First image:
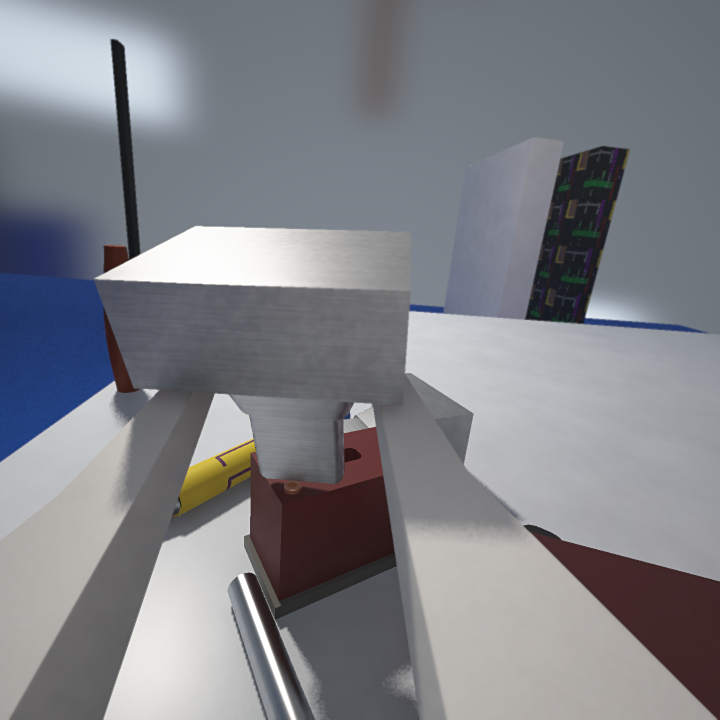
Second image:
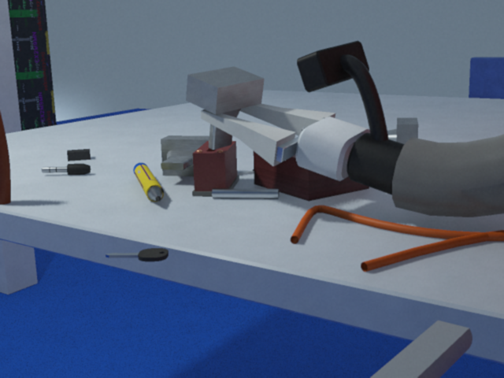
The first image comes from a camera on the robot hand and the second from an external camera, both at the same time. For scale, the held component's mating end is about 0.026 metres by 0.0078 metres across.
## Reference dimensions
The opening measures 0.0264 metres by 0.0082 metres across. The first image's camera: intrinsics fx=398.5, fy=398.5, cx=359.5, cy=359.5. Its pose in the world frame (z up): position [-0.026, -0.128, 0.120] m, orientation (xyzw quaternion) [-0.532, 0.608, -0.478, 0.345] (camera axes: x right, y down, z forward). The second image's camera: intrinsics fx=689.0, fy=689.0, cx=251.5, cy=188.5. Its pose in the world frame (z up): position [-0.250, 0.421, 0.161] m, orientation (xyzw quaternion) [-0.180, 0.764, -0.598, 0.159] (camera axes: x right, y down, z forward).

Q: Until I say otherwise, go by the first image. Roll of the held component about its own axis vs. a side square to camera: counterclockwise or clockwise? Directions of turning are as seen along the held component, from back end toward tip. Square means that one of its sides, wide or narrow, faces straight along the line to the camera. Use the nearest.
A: clockwise

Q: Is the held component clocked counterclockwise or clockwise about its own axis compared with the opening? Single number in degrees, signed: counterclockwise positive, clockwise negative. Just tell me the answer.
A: -37

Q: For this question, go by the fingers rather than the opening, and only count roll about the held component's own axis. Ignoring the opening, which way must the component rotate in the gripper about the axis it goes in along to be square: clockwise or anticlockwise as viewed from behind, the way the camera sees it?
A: anticlockwise

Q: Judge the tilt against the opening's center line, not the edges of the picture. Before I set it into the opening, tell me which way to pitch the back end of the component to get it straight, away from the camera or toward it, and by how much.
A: Away from the camera by 13°

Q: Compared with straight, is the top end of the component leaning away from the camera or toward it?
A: Toward

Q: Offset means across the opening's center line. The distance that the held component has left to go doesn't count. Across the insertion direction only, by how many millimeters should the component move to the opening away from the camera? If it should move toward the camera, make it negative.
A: +15.8 mm

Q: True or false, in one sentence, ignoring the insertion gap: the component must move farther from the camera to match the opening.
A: True, it must move farther from the camera.

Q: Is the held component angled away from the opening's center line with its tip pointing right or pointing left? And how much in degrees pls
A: right, 6 degrees

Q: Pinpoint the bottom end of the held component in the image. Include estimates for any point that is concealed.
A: (302, 471)

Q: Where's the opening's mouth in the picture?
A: (326, 459)

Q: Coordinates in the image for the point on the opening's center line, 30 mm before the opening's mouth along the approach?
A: (332, 380)

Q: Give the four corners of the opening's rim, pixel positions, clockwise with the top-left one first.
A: (287, 462), (353, 446), (364, 457), (296, 474)

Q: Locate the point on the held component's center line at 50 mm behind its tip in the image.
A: (286, 328)

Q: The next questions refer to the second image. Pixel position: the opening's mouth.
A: (212, 148)

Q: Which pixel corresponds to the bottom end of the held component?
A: (220, 146)

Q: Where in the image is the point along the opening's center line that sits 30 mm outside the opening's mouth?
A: (211, 118)

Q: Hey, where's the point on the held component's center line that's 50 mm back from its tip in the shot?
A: (224, 96)

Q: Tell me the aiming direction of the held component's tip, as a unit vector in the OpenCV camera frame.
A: [-0.10, 0.89, 0.44]

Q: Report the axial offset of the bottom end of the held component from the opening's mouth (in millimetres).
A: 5.3 mm

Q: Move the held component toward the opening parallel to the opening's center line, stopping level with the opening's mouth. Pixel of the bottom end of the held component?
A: (220, 151)

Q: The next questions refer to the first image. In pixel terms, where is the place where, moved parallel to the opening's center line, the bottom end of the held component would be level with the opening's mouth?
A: (302, 486)
